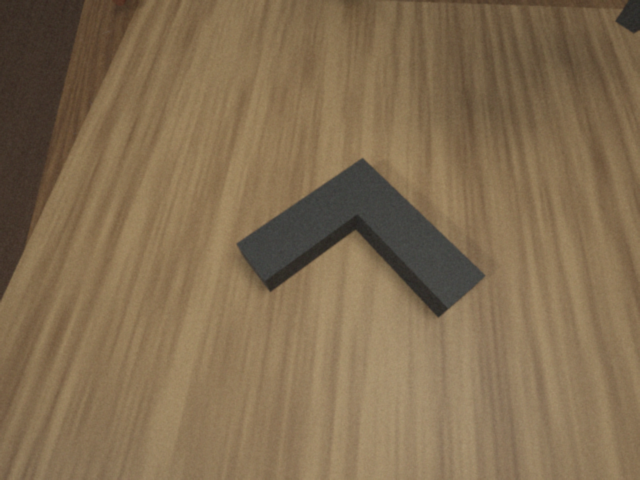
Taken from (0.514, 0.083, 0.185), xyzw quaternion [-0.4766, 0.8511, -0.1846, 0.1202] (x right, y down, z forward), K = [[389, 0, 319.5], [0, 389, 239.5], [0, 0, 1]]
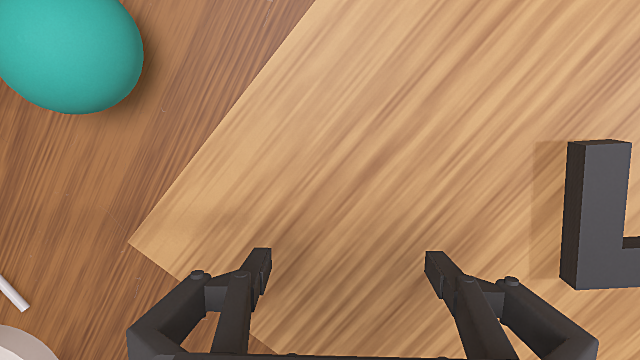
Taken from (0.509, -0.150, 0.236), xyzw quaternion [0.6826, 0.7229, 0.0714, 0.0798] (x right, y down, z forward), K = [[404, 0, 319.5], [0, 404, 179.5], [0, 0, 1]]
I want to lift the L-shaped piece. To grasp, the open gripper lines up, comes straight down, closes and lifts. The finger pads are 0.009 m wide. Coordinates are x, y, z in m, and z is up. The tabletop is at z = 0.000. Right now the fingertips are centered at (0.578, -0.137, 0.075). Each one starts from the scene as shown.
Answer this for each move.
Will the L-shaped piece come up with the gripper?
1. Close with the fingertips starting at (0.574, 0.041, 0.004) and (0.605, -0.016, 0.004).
Yes
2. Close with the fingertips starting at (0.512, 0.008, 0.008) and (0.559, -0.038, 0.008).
No
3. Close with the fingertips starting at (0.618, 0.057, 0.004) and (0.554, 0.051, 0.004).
Yes
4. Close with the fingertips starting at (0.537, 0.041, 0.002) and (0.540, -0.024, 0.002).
Yes
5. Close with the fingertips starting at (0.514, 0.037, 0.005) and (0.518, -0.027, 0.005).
No
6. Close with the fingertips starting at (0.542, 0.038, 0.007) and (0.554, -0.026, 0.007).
Yes
